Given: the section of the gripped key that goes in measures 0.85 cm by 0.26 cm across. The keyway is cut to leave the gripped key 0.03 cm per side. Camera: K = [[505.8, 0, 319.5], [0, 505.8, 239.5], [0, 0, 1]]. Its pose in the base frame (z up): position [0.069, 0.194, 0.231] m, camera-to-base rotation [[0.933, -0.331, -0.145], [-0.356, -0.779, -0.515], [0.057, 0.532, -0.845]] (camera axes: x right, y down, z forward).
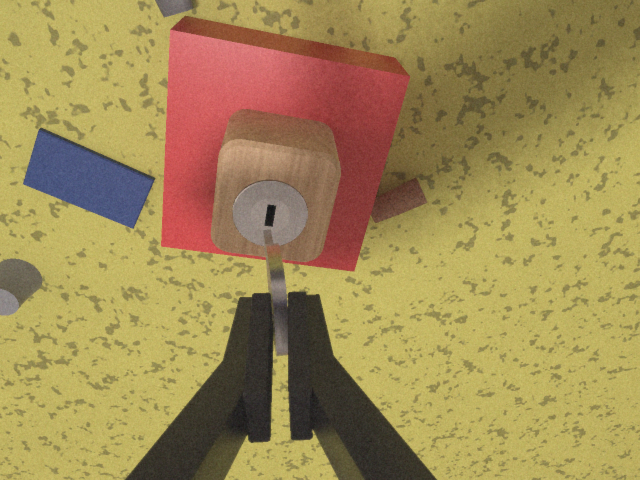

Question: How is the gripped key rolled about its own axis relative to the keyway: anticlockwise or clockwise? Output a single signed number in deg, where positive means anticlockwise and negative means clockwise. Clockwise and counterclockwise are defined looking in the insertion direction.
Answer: 12

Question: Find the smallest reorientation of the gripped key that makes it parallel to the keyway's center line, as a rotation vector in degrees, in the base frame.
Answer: [2, -8, 0]

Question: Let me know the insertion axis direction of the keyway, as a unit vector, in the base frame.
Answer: [0.00, 0.00, -1.00]

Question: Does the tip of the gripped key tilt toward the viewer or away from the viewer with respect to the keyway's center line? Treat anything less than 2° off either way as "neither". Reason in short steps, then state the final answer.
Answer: Tip at (267, 237)
50 mm back along its center line: (281, 324)
If it were straight, that would be at (261, 338)
The difference has a component of 13.7 px toward the viewer
At about 2.91 px/mm, that's 13.7 / 2.91 = 4.7 mm
Its tail end leans asin(4.7 / 50) = 5° that way, so its tip points away from the viewer
=> Away

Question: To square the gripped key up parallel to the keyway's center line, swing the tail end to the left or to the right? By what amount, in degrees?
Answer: 6° left

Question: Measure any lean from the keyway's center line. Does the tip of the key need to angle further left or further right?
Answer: Further right

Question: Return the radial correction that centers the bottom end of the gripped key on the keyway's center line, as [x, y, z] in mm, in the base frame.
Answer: [0.7, -0.1, 0.0]

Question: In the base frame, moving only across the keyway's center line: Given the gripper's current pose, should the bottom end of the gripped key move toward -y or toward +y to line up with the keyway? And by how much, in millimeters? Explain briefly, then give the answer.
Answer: Move to the right ≈ 0.7 mm, along [0.89, -0.45, 0.00]
Move away from the viewer ≈ -0.2 mm, along [-0.45, -0.89, 0.00]
y: 0.7 × -0.45 + -0.2 × -0.89 = -0.1 mm
=> 0.1 mm -y
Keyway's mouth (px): (270, 215)
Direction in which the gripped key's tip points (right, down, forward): [-0.16, -0.45, 0.88]
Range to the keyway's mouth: 18.7 cm
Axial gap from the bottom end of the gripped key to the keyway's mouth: 14.6 mm
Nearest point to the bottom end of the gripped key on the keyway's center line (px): (269, 236)
